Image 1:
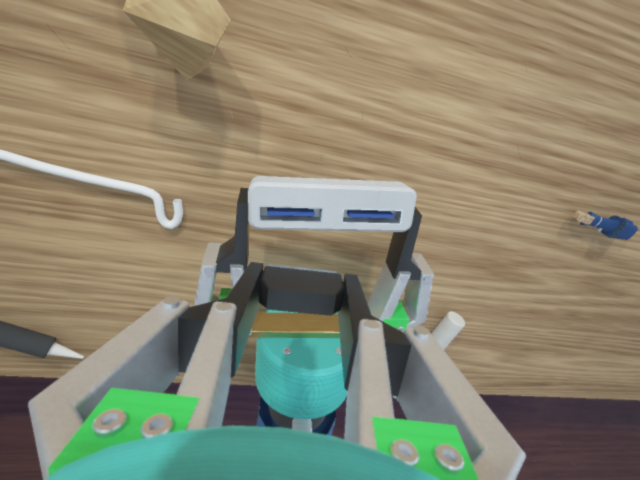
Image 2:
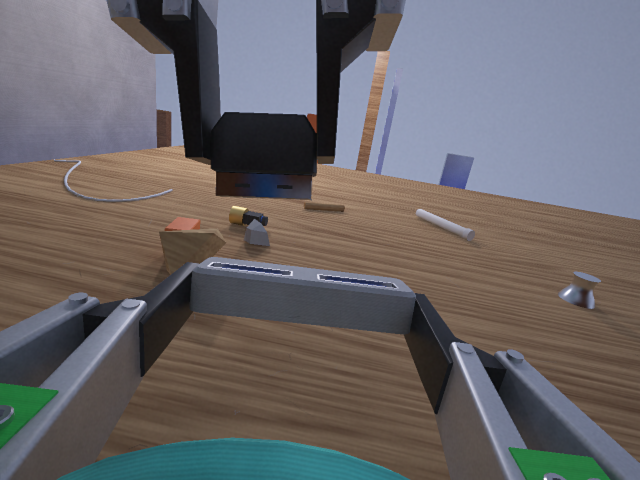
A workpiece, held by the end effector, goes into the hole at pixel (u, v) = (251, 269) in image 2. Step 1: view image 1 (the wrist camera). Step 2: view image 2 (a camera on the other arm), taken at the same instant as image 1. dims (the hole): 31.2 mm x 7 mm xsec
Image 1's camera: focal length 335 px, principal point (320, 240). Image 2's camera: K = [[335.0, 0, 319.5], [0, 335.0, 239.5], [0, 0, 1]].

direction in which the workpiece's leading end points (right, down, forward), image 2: [-0.04, 1.00, 0.08]

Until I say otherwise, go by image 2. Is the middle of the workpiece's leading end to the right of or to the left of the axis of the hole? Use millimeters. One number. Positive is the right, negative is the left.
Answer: 2.1

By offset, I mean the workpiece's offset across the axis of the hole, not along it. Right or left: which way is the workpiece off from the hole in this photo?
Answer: It's off to the right.
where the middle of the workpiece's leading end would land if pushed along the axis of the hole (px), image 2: (255, 283)
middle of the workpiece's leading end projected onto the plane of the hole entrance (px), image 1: (298, 248)
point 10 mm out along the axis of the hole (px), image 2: (254, 244)

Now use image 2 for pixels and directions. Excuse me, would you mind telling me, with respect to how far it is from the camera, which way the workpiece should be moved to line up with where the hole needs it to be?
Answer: Farther from the camera

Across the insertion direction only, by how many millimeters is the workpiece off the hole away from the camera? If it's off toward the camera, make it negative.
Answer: -19.4 mm
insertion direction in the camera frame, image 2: [-0.13, 0.98, 0.14]
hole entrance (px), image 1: (291, 214)

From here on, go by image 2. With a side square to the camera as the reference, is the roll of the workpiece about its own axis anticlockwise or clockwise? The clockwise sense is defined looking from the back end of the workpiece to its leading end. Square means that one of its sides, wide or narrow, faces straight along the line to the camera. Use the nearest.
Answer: clockwise
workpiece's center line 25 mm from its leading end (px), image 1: (301, 301)

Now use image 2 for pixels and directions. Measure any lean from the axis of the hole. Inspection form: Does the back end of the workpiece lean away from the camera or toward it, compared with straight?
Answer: The back end leans 4.0° away from the camera.

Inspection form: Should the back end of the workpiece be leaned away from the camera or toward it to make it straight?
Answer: The back end should be leaned 4.0° toward the camera.
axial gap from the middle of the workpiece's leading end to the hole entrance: 29.0 mm
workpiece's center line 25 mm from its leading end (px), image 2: (266, 120)
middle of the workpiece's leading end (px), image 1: (302, 274)

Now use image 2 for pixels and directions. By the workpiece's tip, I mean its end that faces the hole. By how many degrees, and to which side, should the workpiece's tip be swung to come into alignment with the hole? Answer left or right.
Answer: 4.8 degrees, left

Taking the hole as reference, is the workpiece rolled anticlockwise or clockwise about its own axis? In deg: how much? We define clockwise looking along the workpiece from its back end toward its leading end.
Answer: clockwise, 3.9 degrees
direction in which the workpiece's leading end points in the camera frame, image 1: [-0.04, -0.31, 0.95]
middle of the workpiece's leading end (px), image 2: (265, 198)

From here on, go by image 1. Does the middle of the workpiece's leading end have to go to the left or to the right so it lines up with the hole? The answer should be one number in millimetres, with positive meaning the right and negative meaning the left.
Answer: -0.9

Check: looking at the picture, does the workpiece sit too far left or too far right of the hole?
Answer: Too far right
